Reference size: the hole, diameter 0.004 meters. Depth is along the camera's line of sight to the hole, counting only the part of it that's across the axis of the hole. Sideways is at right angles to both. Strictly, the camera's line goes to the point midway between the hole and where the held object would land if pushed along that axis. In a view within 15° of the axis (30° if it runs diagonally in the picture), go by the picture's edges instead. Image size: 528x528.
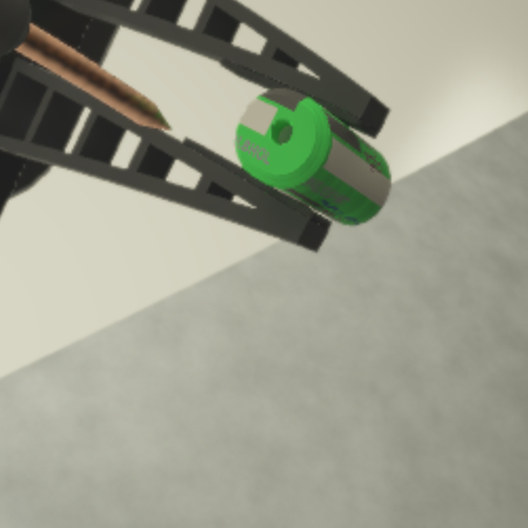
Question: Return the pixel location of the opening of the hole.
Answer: [281, 132]

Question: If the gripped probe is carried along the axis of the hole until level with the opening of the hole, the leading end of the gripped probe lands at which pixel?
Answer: [257, 174]

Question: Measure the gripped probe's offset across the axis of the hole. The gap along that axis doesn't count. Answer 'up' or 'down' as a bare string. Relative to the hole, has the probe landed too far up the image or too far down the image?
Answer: down

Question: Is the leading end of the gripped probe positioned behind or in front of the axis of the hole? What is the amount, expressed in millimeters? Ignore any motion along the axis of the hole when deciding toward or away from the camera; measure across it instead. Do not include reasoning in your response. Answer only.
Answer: behind, 0.2 mm

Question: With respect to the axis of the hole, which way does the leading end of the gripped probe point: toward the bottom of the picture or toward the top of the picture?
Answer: down

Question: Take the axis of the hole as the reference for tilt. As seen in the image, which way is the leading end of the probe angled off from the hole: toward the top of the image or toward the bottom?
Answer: bottom
